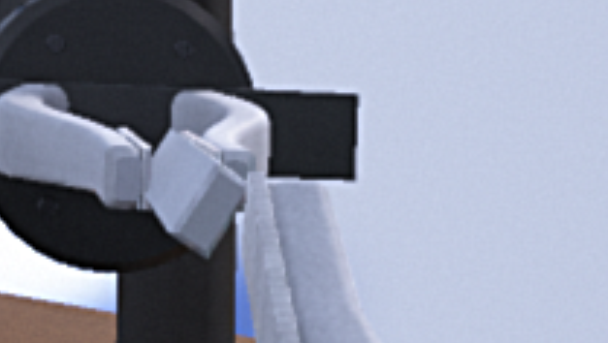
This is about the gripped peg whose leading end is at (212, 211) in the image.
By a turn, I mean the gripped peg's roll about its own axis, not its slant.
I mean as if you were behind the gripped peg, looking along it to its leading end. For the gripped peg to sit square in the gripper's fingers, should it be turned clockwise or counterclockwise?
clockwise
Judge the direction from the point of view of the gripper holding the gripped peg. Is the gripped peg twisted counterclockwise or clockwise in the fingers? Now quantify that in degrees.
31.5° counterclockwise
